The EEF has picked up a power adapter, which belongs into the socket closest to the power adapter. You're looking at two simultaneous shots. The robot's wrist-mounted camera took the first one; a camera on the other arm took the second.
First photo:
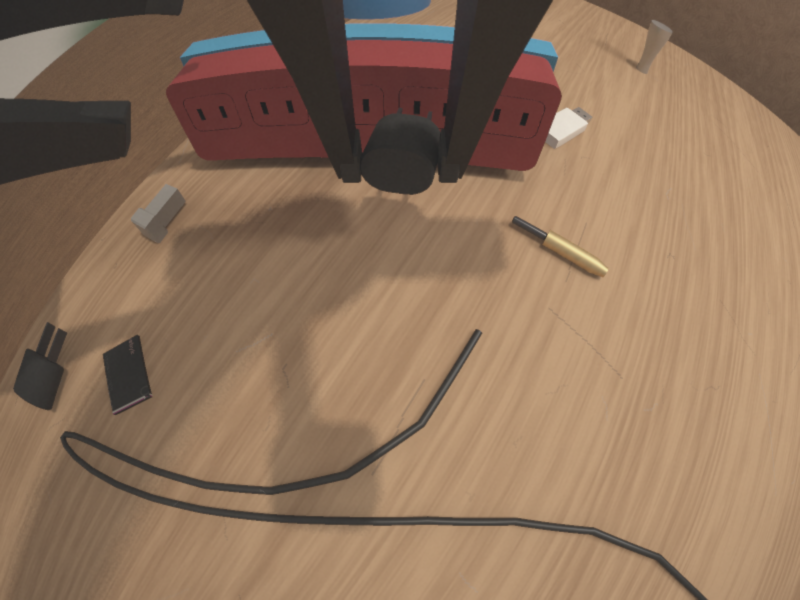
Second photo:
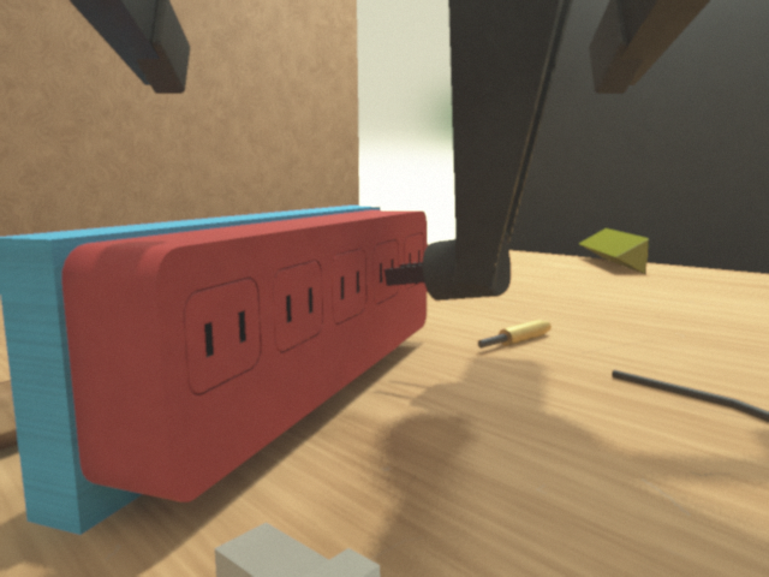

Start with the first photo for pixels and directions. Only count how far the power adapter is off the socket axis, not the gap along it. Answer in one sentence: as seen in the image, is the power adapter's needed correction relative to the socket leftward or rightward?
Its needed correction is rightward.
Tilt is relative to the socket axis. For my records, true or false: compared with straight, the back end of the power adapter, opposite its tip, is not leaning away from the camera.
True
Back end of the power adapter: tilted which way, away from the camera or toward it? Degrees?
Toward the camera, 8.7°
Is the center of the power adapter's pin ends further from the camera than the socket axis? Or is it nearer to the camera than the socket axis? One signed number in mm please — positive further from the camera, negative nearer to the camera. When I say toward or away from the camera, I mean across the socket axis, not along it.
0.4
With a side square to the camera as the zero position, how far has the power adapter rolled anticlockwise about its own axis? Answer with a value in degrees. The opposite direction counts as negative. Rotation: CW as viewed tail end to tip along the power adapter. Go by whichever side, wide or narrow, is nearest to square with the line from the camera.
13.4
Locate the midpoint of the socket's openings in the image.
[431, 108]
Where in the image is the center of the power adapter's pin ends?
[415, 115]
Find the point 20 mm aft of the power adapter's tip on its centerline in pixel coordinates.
[406, 139]
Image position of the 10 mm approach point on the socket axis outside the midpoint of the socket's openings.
[431, 122]
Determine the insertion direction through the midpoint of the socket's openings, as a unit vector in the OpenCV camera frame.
[0.08, -0.91, 0.41]
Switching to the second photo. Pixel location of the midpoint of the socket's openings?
[386, 270]
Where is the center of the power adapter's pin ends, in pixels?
[393, 275]
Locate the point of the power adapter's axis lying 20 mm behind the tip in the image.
[442, 270]
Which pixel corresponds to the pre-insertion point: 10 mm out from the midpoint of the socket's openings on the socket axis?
[411, 271]
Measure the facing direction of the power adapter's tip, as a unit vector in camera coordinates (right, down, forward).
[-0.88, 0.08, 0.47]
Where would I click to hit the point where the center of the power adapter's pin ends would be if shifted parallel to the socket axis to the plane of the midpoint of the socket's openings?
[380, 274]
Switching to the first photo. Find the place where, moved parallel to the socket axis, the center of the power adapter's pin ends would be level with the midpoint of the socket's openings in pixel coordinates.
[415, 108]
